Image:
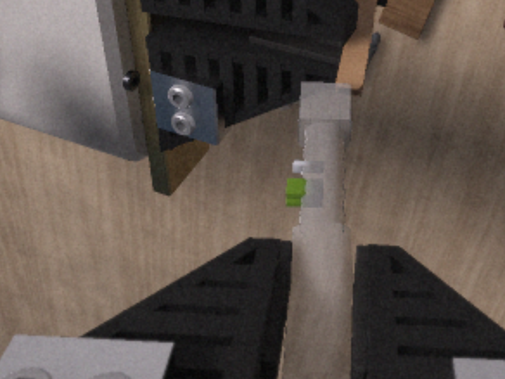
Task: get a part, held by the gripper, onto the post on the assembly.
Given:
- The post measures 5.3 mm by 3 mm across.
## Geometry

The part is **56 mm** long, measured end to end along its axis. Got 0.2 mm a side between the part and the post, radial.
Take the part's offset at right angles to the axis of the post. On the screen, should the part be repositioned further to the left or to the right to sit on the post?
It should be repositioned further to the right.
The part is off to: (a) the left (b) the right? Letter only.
a
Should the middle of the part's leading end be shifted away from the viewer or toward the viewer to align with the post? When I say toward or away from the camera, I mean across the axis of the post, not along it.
toward
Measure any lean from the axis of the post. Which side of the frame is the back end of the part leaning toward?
Right
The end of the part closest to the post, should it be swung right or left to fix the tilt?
It should be swung right.
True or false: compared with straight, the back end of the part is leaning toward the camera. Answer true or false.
false
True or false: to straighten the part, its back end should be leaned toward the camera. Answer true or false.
true
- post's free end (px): (348, 91)
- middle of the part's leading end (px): (326, 95)
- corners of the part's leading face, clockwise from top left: (301, 80), (351, 82), (349, 110), (300, 108)
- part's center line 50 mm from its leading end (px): (318, 337)
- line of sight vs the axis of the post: 38°
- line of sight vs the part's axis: 42°
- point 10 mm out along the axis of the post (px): (342, 123)
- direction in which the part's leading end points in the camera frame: [-0.03, -0.63, 0.78]
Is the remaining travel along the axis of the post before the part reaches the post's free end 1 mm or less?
yes
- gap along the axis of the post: 0.9 mm
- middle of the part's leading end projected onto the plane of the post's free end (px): (326, 93)
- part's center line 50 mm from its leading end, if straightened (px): (272, 318)
